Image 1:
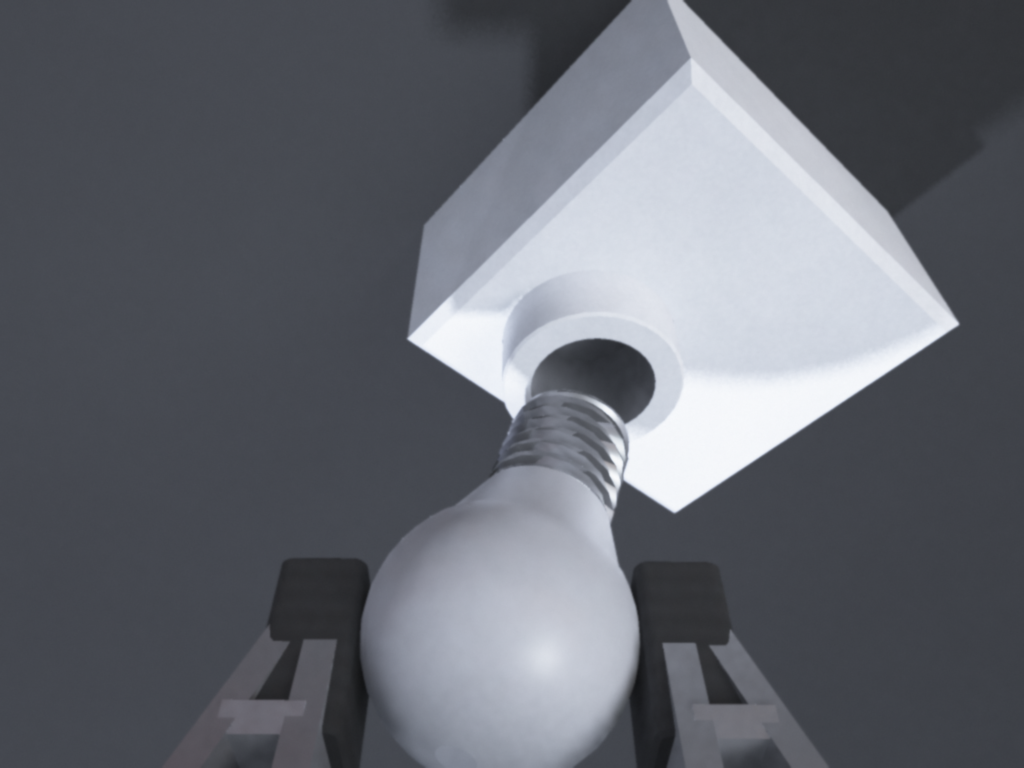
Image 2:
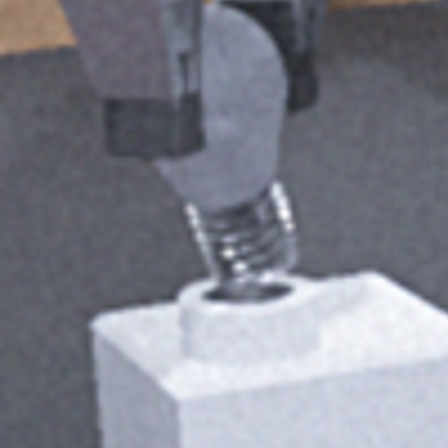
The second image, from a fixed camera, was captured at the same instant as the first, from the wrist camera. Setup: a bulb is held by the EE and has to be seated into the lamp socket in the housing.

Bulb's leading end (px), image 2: (255, 268)
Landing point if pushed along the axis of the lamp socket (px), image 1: (570, 407)
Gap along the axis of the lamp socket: 5.8 mm
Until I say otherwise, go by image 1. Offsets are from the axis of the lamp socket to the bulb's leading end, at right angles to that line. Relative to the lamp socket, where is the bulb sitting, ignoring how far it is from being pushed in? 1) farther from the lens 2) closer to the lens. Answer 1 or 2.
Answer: 1
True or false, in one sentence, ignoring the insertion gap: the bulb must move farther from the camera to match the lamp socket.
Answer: False, it must not move farther from the camera.
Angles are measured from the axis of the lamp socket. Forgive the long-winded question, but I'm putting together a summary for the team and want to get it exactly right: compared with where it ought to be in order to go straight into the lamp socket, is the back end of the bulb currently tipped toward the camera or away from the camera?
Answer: Toward
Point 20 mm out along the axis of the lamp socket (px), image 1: (604, 492)
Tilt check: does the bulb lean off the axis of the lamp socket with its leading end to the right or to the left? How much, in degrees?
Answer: Right, 15.1°
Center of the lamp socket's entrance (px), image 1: (593, 387)
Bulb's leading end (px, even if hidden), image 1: (572, 435)
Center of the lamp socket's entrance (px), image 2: (247, 293)
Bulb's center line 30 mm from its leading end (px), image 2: (210, 120)
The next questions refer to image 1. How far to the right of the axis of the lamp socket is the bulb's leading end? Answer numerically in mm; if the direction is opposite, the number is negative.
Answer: -3.5
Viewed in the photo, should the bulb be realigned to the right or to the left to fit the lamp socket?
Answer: Right
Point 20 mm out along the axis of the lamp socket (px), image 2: (240, 186)
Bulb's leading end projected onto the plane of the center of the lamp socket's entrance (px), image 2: (257, 298)
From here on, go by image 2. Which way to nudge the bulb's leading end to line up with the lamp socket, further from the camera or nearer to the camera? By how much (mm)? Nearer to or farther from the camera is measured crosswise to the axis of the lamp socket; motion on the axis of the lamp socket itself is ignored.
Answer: Further, 4.6 mm
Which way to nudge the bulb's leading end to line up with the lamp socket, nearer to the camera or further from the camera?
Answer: Further
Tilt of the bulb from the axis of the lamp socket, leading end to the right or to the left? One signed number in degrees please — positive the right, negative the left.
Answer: 12.1
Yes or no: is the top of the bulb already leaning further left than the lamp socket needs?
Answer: yes
